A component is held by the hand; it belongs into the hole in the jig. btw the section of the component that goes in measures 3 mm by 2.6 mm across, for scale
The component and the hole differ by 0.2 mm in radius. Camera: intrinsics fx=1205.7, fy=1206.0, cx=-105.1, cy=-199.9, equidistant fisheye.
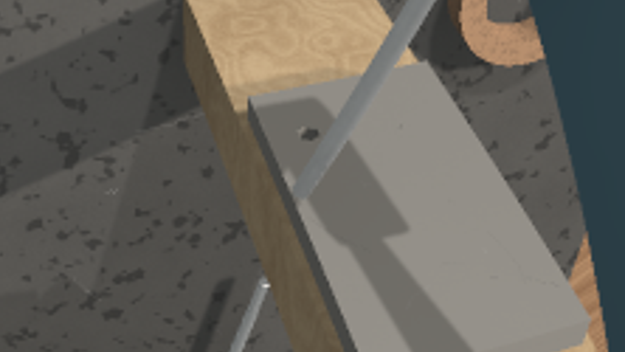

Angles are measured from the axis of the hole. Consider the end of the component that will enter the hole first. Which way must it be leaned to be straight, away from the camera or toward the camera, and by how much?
Toward the camera, 15°
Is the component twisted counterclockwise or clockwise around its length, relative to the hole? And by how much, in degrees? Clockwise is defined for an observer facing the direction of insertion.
Can't tell exactly from this view: probably between 35° clockwise and 20° counterclockwise. A closer look or another angle would help.
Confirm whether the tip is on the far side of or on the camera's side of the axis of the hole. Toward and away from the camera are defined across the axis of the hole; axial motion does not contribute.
Camera's side
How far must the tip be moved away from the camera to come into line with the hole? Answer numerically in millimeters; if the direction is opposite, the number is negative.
17.5
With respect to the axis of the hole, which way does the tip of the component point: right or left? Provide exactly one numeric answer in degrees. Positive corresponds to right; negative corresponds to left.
-18
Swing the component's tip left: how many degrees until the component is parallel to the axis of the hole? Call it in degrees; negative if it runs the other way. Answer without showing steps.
-18
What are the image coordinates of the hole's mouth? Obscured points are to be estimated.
[308, 133]
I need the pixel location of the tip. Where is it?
[300, 191]
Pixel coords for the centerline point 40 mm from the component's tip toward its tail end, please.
[406, 25]
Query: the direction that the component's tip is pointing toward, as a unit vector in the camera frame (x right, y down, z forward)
[-0.08, 0.74, 0.67]
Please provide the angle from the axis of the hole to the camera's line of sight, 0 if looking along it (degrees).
50°
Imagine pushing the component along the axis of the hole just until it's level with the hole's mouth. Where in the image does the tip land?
[299, 208]
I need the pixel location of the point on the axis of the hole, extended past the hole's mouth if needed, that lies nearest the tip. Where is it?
[309, 117]
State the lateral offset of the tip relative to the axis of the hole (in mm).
17.5 mm
